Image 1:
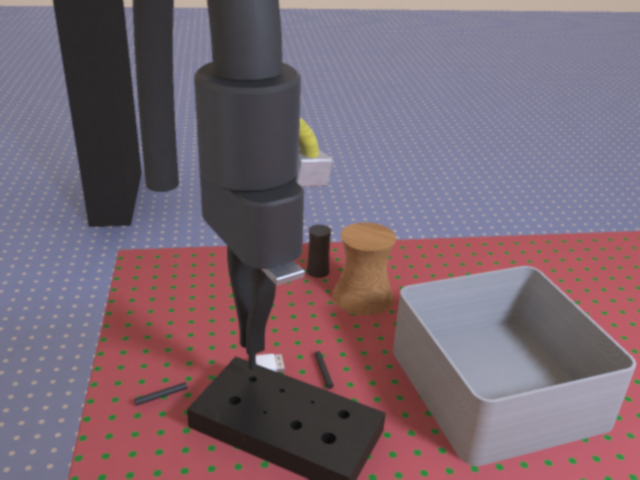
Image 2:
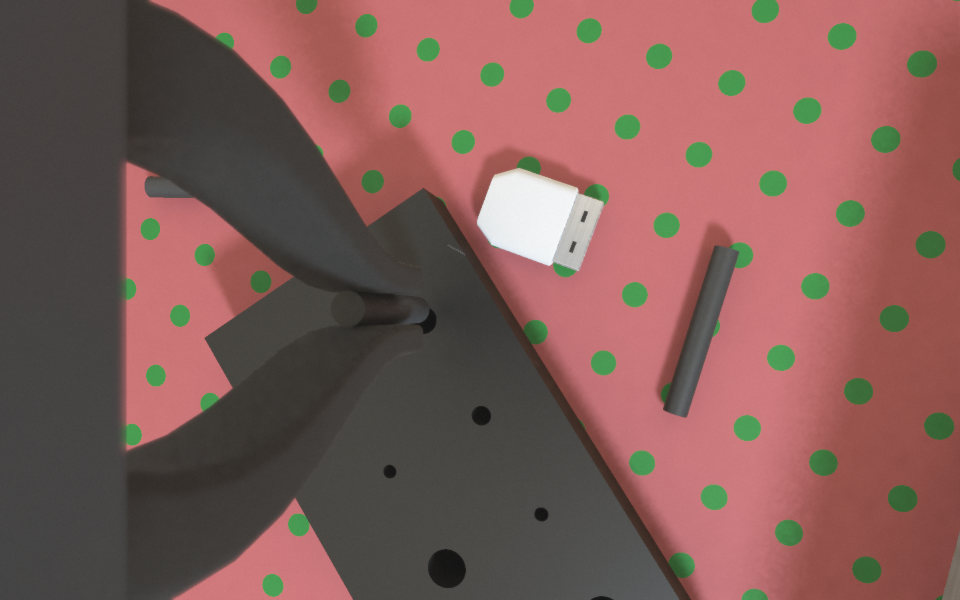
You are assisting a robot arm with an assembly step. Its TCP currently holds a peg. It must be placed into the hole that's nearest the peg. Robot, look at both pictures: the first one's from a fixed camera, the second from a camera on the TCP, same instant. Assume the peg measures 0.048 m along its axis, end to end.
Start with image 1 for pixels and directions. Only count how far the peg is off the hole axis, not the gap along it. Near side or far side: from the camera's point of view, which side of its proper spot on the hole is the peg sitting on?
Far side
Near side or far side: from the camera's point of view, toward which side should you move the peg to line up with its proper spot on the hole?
Near side
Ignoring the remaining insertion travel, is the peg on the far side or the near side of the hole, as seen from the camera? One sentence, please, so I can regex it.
It is on the far side.
